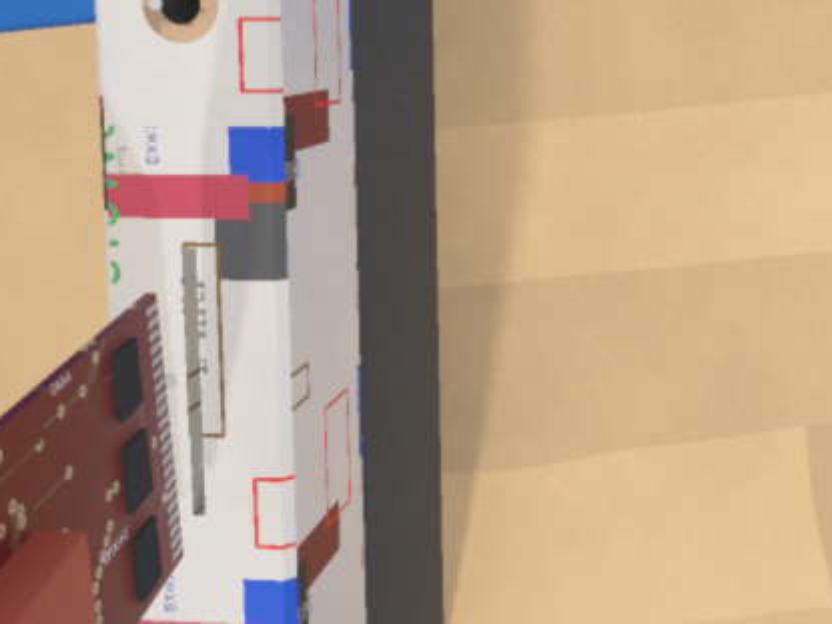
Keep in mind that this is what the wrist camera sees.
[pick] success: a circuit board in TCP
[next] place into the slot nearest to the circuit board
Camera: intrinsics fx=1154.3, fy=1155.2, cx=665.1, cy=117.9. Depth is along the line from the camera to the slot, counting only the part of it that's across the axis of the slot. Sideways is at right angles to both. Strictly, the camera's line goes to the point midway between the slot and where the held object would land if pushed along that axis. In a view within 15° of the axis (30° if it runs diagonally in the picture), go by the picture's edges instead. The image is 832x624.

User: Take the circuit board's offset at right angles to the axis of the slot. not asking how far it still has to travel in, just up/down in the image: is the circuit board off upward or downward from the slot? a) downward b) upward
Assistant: a
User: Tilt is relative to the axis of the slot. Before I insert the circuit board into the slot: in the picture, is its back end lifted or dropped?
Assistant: Dropped
